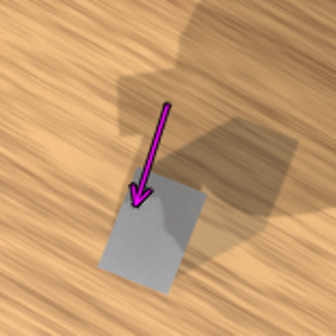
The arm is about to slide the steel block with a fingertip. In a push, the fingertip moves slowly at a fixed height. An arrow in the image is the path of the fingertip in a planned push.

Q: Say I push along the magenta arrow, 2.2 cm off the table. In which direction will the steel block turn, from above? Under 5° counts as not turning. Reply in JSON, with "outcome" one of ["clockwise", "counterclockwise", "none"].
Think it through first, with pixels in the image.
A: The push goes from [167, 105] to [136, 204].
In the image, it goes mostly down.
The center of mass is at [151, 229].
The push's line passes left of the center of mass.
Pushing down, left of the center of mass, turns it counterclockwise.
Answer: {"outcome": "counterclockwise"}
